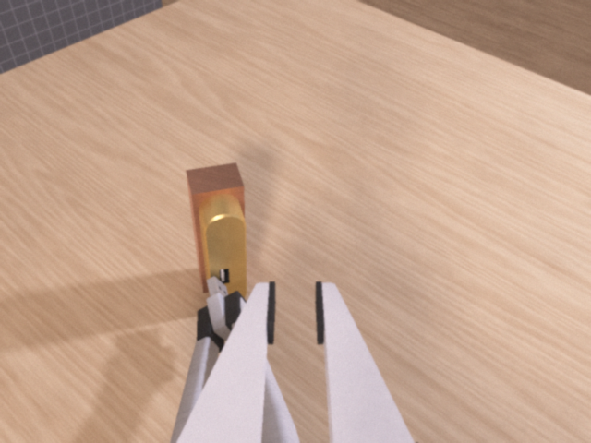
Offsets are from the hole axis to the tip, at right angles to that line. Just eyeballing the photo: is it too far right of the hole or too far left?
It's too far left.

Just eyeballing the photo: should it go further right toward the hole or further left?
It should go further right.

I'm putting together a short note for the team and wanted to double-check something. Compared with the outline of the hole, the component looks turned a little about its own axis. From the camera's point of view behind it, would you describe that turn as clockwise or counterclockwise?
Counterclockwise

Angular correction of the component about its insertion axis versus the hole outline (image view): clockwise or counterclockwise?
clockwise
